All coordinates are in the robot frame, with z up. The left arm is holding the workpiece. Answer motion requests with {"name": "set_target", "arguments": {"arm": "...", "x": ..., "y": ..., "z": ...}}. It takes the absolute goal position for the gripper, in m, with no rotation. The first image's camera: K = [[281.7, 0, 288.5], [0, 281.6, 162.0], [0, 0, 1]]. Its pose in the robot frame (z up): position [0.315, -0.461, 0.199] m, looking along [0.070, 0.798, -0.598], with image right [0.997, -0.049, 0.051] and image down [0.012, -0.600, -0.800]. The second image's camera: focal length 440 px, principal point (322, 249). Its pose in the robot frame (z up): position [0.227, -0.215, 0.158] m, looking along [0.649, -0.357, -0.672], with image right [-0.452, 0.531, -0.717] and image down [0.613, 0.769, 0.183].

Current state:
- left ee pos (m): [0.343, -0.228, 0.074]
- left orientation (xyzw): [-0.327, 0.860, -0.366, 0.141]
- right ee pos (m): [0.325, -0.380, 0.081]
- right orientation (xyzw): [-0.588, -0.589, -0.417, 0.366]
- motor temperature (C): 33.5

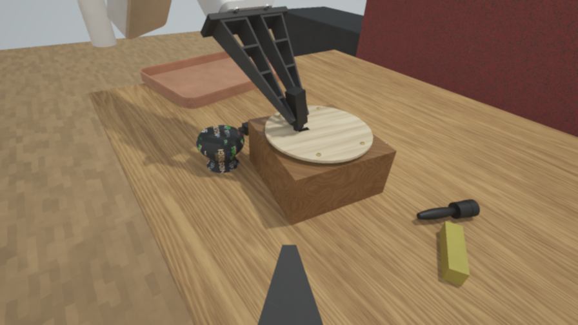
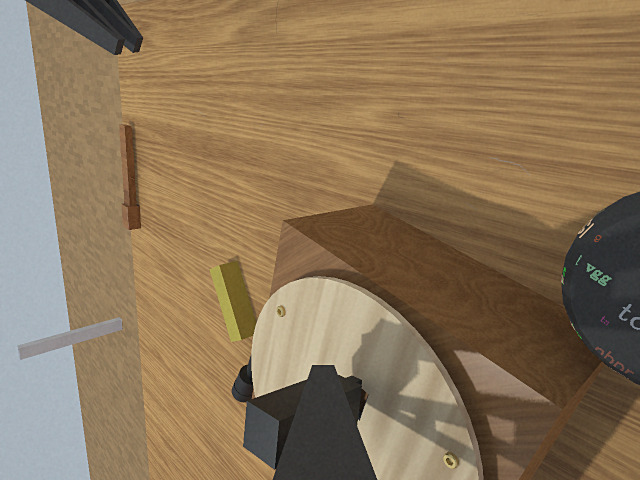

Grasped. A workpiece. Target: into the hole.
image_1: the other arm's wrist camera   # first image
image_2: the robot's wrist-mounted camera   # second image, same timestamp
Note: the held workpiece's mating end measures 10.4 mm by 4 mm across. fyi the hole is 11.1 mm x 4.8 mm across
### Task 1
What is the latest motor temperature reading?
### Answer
33.5 C

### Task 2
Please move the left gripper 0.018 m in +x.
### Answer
{"name": "set_target", "arguments": {"arm": "left", "x": 0.361, "y": -0.228, "z": 0.074}}
